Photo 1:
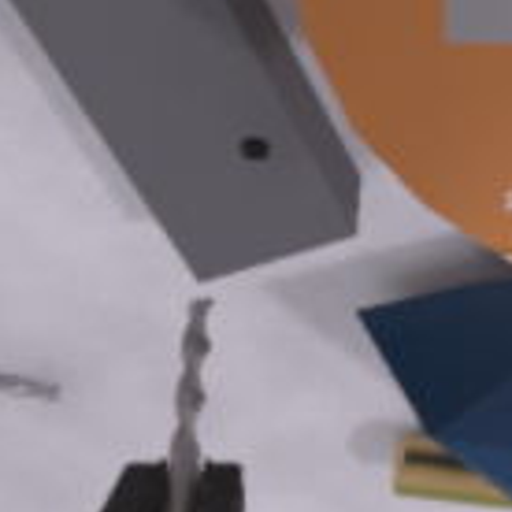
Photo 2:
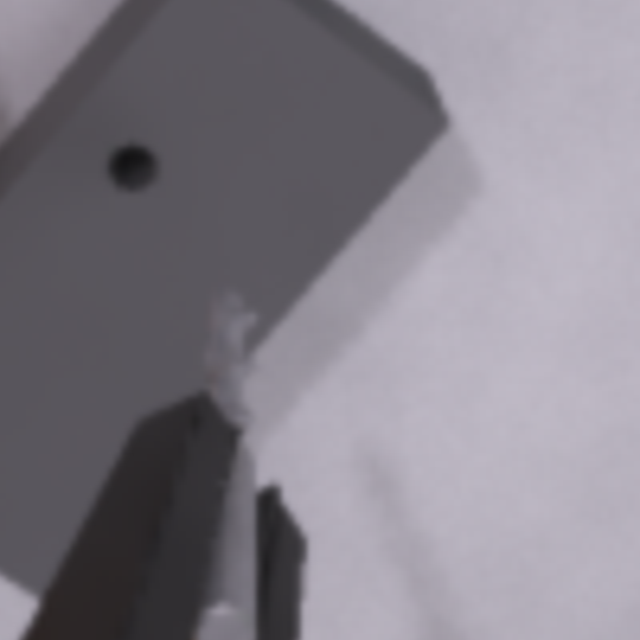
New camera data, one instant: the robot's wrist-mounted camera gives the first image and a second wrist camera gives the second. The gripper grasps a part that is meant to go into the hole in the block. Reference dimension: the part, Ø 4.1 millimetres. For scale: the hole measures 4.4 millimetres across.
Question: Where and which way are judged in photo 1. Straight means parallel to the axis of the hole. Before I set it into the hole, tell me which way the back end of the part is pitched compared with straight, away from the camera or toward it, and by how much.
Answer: Toward the camera by 3.5°

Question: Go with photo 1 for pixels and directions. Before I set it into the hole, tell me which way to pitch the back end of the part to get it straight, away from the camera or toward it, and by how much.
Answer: Away from the camera by 3.5°

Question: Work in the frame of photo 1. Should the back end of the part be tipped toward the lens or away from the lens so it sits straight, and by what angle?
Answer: Away from the lens, 3.5°

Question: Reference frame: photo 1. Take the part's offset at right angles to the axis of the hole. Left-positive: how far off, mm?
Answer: 4 mm

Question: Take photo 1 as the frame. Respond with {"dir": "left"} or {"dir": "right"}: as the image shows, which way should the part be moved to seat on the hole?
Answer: {"dir": "right"}

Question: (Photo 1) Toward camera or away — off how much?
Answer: 6 mm away from the camera.

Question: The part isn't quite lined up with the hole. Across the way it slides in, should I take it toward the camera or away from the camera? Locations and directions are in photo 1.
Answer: toward

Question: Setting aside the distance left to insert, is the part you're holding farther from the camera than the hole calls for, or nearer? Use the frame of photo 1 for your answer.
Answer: Farther

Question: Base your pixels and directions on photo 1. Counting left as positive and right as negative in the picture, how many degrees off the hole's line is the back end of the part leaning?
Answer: -3.1°
